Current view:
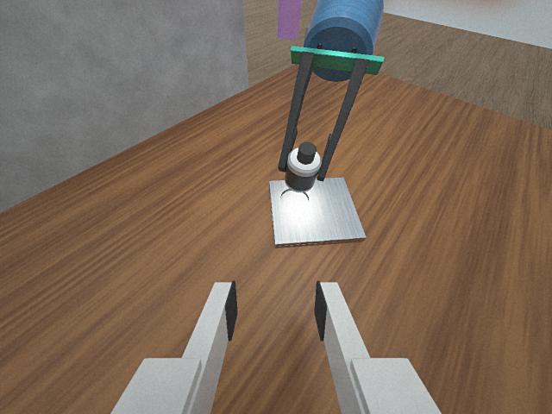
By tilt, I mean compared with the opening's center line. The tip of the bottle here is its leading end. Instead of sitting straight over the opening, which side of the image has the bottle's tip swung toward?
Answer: Left

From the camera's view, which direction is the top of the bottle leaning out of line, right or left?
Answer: Right

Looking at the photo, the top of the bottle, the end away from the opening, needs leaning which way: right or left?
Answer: left

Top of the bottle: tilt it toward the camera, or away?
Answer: Away

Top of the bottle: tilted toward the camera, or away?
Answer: Toward

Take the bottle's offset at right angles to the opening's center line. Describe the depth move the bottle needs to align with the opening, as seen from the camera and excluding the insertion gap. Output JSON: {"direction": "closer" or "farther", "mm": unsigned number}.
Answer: {"direction": "closer", "mm": 6.4}

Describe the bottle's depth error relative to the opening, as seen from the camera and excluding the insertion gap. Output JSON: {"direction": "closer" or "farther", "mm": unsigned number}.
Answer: {"direction": "farther", "mm": 6.4}
